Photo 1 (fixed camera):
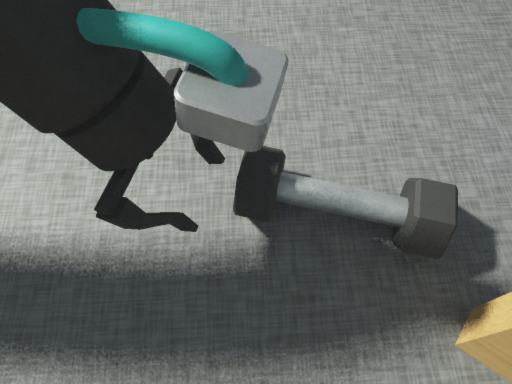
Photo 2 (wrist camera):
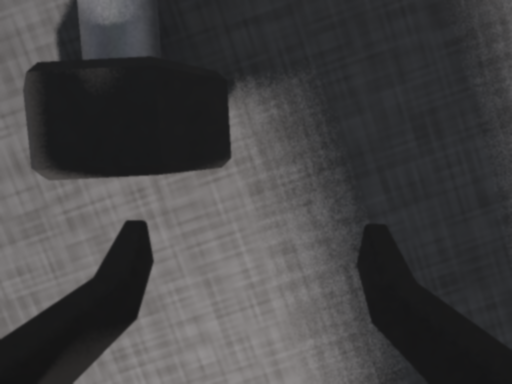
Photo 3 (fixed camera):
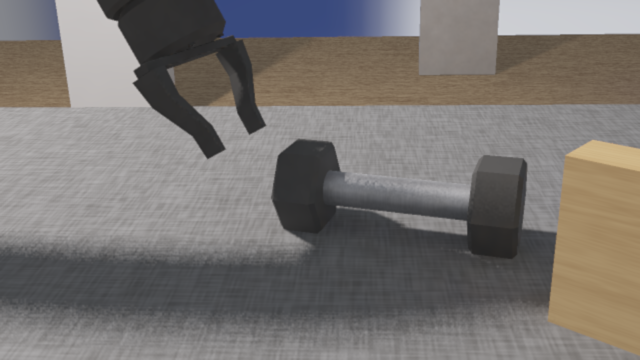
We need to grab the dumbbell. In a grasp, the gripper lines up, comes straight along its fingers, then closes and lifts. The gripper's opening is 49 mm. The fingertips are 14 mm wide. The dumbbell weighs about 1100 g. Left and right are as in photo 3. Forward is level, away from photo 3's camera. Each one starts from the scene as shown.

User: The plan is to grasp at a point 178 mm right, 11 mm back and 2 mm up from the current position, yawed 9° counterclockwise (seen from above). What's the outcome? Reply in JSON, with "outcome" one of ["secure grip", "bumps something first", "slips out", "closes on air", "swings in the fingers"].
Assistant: {"outcome": "closes on air"}

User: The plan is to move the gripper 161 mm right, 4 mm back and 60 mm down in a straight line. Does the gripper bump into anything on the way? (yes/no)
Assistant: yes

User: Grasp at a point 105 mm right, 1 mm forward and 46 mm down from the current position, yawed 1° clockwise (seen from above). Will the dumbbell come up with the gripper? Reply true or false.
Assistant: true

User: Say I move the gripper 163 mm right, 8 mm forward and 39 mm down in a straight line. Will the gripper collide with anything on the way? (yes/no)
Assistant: yes

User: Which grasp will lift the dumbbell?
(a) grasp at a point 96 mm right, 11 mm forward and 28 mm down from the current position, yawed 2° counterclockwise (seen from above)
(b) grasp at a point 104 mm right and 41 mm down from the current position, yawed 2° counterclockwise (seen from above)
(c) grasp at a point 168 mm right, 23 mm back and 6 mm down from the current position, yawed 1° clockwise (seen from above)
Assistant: (b)

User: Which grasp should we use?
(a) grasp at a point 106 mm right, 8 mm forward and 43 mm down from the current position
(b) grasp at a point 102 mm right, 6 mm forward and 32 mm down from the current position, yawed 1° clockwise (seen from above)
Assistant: (a)
